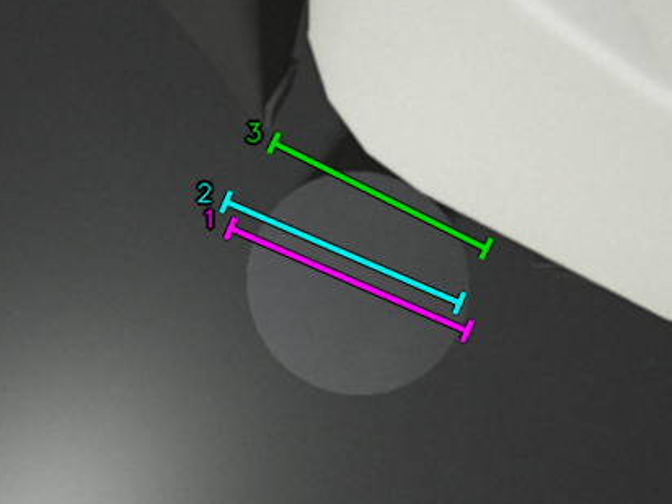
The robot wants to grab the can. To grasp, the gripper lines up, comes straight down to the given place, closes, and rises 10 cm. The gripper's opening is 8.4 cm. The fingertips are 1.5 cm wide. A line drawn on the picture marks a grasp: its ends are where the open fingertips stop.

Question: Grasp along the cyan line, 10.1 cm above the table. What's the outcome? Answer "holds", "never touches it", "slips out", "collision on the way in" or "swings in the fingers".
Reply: holds
